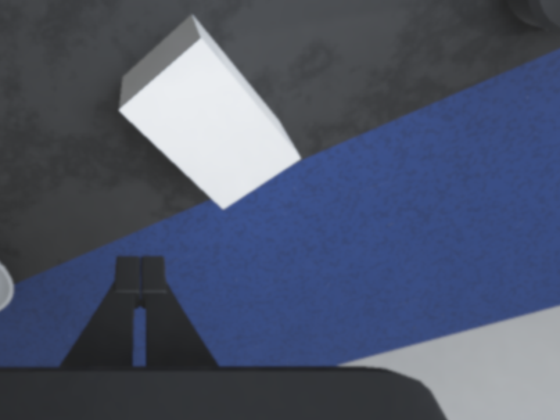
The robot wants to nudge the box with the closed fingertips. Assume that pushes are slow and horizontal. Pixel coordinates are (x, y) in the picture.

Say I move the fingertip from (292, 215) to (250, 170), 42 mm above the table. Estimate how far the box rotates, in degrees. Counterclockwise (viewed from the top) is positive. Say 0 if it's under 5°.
0
